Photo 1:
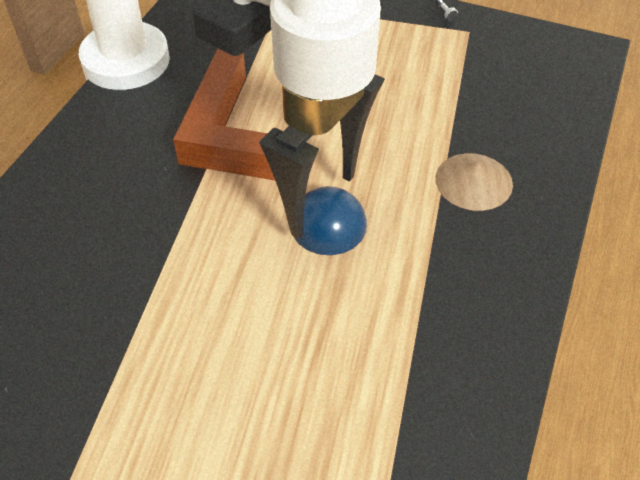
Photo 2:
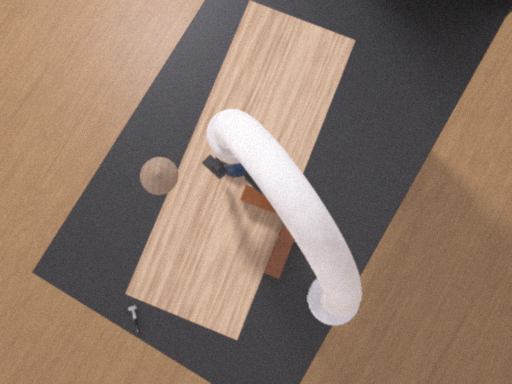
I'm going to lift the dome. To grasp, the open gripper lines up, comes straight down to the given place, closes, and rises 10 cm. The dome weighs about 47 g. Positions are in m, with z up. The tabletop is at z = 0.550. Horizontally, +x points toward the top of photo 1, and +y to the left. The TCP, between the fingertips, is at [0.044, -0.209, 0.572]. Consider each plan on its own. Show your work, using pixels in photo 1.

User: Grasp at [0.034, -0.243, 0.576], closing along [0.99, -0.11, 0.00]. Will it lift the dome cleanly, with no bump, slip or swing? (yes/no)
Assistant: Open fingertips: [361, 245] and [367, 180]
Their height above the table: 0.026 m
Way in: clear.
Between the pads: nothing. They close 0.005 m to the side of it.
Answer: no

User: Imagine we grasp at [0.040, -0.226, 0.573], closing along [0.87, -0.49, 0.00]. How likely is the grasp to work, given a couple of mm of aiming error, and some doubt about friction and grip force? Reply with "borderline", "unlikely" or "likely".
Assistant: Open fingertips: [322, 238] and [361, 182]
Their height above the table: 0.023 m
Way in: clear.
The fingers overlap it by 0.010 m from their tips.
They meet a corner or a slope.
That's too steep for friction to hold.
Answer: unlikely

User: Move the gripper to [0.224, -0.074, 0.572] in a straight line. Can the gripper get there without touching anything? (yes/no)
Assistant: Path of the gripper's tip: [323, 206] to [187, 68]
Height above the table: 0.022 m to 0.022 m
After 0.109 m, a finger hits the L-shaped block at [223, 147].
Answer: no
